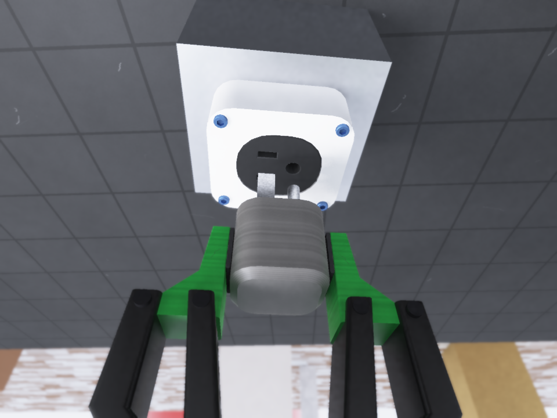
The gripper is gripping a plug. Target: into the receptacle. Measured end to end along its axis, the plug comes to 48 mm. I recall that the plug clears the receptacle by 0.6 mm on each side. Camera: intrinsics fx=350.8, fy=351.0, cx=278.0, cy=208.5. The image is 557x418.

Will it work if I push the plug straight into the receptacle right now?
Yes. It's lined up and straight, so push it straight in.
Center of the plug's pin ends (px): (278, 187)
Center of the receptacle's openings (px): (278, 168)
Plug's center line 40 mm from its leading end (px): (278, 276)
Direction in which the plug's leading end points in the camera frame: [0.00, -0.74, 0.67]
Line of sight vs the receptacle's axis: 41°

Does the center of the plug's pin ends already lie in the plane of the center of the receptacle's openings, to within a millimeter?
No
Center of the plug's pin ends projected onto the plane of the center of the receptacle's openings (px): (278, 168)
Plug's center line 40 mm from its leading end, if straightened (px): (278, 275)
